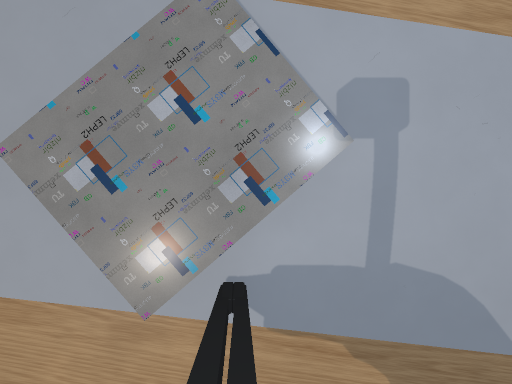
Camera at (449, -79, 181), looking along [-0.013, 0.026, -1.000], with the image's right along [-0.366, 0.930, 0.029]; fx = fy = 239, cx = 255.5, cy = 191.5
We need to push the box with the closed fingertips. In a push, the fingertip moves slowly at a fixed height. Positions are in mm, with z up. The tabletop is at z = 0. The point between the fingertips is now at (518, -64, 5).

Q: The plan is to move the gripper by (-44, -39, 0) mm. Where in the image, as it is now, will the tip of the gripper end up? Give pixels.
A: (206, 213)

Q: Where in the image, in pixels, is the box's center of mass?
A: (182, 147)

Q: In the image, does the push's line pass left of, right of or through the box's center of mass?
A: Through it

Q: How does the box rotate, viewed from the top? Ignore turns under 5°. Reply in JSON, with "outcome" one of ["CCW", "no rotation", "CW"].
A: {"outcome": "no rotation"}

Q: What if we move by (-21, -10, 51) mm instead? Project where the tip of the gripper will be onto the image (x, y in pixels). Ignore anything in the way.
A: (224, 282)

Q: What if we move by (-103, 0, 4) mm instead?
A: (285, 156)

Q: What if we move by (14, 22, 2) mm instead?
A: (254, 319)
